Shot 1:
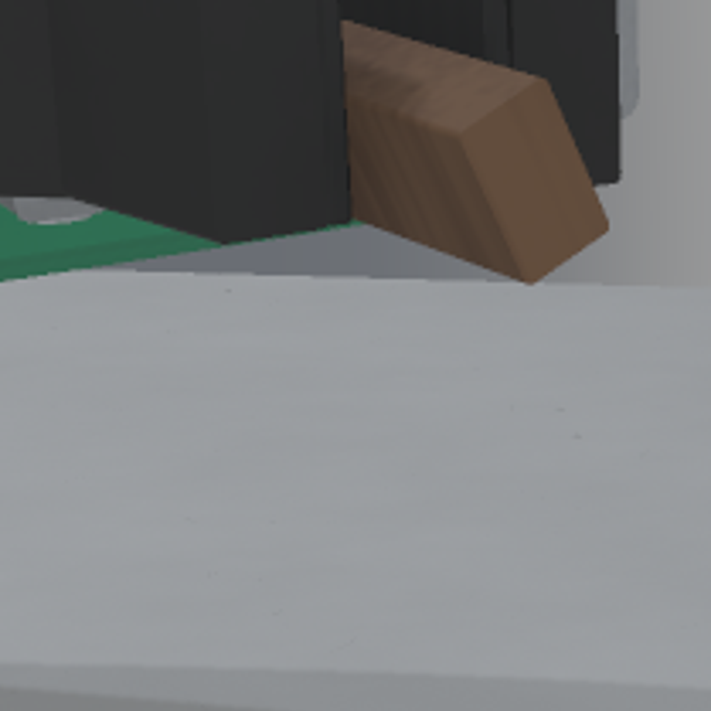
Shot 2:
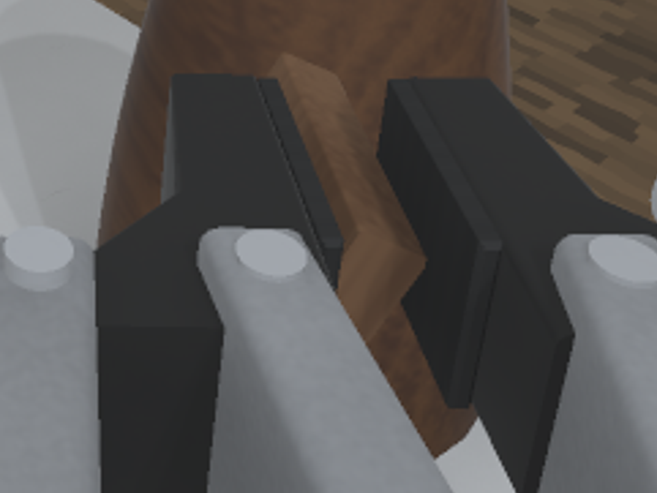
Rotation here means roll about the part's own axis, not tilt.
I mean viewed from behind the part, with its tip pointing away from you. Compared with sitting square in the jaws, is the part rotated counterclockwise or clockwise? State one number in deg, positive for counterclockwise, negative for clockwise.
-24

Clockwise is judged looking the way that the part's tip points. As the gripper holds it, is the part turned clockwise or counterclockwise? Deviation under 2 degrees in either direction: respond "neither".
Clockwise

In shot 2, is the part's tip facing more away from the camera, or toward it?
Away

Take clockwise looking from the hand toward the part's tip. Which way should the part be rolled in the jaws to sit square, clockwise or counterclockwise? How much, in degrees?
24 degrees counterclockwise
